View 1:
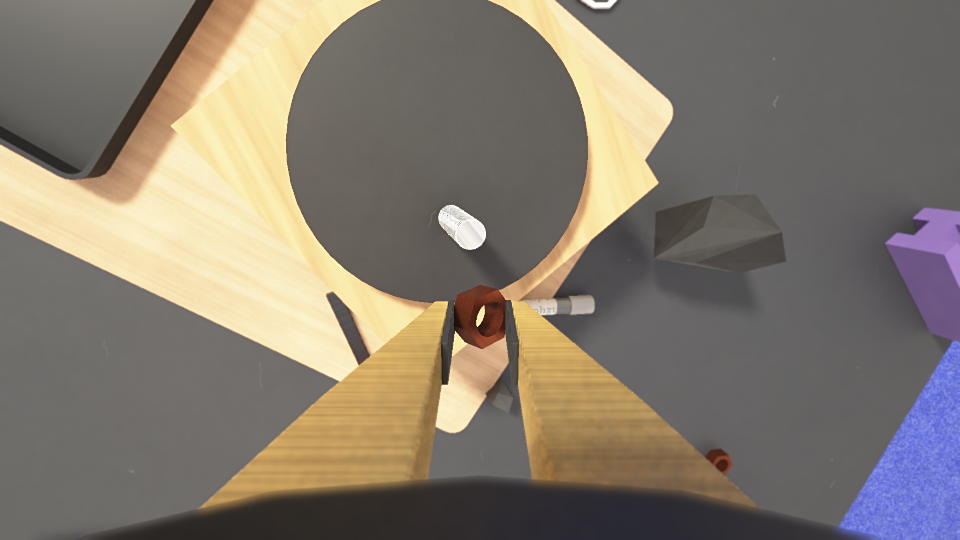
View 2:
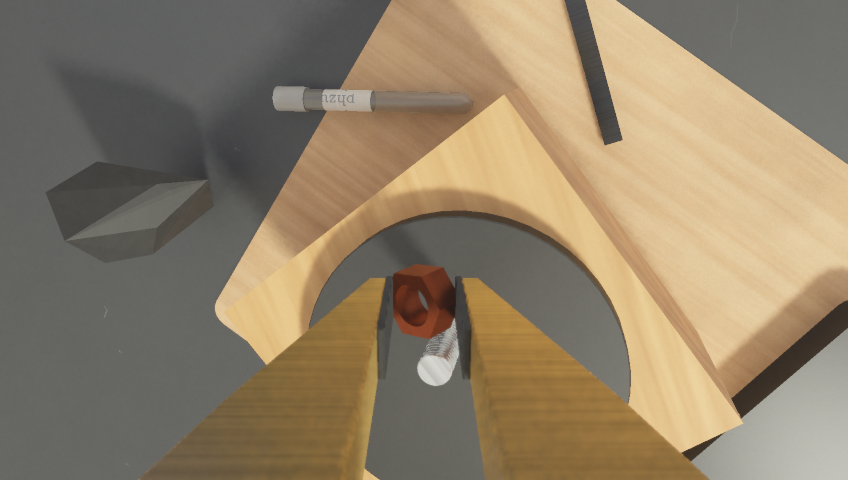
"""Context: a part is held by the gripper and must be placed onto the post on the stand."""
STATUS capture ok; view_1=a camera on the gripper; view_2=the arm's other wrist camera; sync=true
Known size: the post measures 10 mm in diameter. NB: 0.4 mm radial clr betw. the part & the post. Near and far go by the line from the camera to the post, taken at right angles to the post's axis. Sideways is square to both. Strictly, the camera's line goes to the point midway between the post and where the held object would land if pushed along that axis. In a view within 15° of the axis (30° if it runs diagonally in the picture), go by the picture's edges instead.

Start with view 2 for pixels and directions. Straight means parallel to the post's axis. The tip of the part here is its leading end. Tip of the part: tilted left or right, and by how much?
Right by 25°

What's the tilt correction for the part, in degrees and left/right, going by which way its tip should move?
25° left

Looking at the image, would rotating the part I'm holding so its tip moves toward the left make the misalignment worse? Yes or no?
No

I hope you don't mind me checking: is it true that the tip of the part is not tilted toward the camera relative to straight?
No

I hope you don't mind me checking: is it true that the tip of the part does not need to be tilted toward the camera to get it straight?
Yes

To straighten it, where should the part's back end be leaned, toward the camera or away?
It should be leaned toward the camera.

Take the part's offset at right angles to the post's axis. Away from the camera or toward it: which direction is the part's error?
Toward the camera.
